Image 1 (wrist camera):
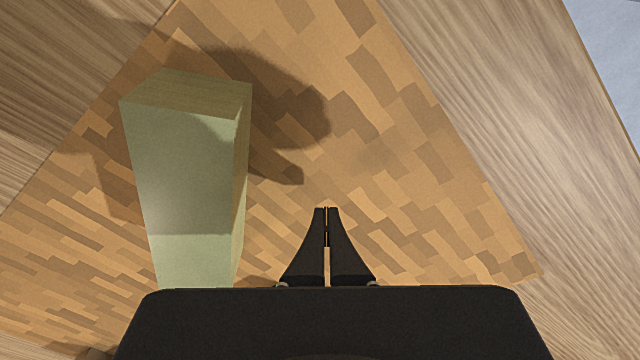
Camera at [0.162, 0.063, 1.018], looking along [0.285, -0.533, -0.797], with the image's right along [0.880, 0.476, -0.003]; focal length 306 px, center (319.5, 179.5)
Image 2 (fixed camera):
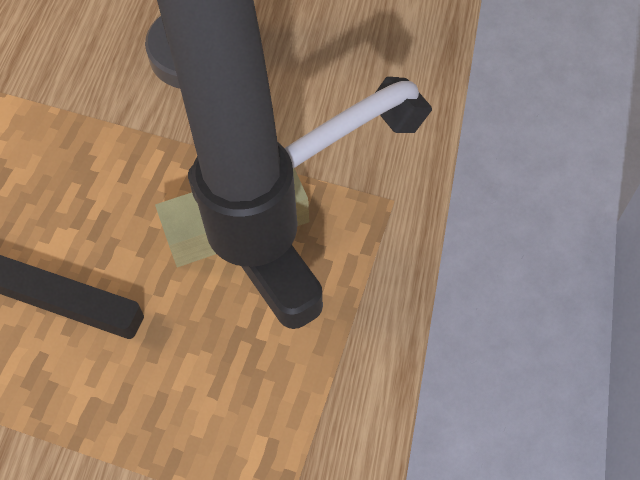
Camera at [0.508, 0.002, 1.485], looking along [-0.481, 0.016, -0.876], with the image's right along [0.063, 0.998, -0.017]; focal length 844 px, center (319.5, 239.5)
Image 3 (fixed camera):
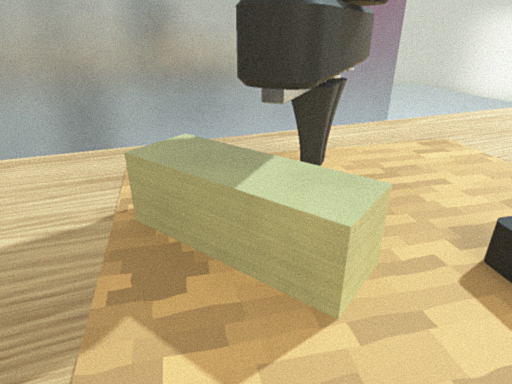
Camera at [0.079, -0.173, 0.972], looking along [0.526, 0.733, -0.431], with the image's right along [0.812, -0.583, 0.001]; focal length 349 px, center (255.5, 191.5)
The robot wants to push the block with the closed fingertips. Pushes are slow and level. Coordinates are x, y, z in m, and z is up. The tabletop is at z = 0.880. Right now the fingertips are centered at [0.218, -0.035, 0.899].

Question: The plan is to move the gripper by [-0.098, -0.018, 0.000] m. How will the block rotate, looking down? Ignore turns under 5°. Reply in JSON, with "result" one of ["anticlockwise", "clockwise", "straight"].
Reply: {"result": "anticlockwise"}

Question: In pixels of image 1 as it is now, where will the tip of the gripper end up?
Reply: [126, 166]

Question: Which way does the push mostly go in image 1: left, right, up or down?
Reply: left

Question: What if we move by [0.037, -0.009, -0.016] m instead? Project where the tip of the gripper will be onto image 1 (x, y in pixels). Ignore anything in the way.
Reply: [371, 227]

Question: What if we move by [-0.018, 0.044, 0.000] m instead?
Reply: [338, 135]
